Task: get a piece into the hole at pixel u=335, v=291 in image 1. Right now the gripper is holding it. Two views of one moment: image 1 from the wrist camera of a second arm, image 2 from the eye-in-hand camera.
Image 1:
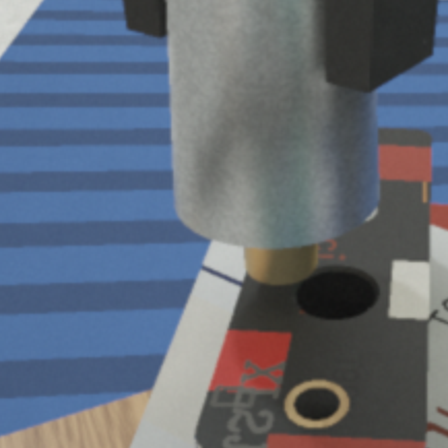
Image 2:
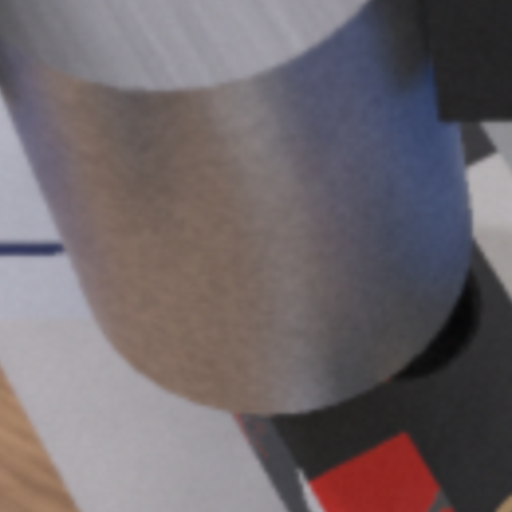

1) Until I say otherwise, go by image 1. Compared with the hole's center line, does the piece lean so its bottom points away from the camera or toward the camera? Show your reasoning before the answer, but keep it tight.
Bottom at (281, 264)
30 mm back along its center line: (275, 106)
If it were straight, that would be at (278, 109)
The difference has a component of 3.6 px away from the camera
At about 2.82 px/mm, that's 3.6 / 2.82 = 1.3 mm
Its top leans asin(1.3 / 30) = 2° that way, so its bottom points toward the camera
Answer: toward
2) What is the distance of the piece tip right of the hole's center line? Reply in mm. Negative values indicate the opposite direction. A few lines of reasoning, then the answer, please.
Bottom at (281, 264), hole at (335, 291)
Gap along the axis ≈ 3.4 mm
Pushed straight in, it lands at (281, 280)
Its miss has a component of 53.9 px left
Scale that way ≈ 5.82 px/mm
Offset = 53.9 / 5.82 = 9.3 mm
Answer: -9.3
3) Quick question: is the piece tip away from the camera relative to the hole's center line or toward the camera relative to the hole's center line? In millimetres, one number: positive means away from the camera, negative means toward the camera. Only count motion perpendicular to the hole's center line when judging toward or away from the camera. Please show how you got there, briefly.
Image 1: bottom at (281, 264), hole at (335, 291)
Image 2: bottom at (297, 315), hole at (402, 306)
Let g be the gap along the axis, d the offset away from image 1's camera, and s the offset to the right in image 1
s ≈ -9.3 mm
In image 1 it looks 4.6 mm out along the axis: 0.79 g + 0.62 d + 0.02 s = 4.6
In image 2 it looks -9.7 mm across the axis (right is positive): -0.53 d + 0.85 s = -9.7
Solving: g = 3.4 mm, d = 3.4 mm
Answer: 3.4
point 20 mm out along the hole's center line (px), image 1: (337, 192)
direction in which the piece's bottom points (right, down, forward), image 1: [-0.04, 0.90, 0.43]
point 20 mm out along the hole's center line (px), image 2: (391, 191)
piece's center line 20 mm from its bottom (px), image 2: (263, 193)
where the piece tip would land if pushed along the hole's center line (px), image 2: (301, 333)
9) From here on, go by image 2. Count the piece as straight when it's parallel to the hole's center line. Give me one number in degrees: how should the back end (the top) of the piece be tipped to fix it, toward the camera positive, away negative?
+2°
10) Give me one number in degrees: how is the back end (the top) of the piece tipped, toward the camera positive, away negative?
-2°
